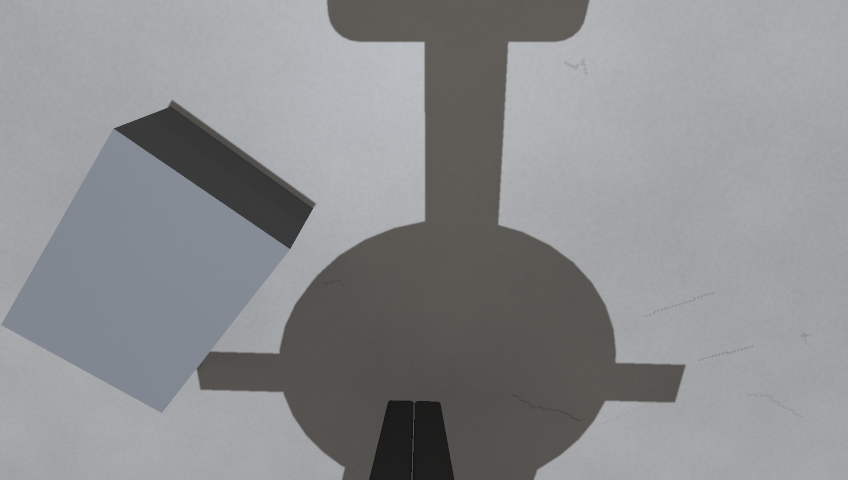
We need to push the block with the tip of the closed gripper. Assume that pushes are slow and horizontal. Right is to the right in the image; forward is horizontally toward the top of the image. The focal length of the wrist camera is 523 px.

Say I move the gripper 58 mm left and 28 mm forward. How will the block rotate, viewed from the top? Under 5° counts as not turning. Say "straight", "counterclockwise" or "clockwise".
clockwise
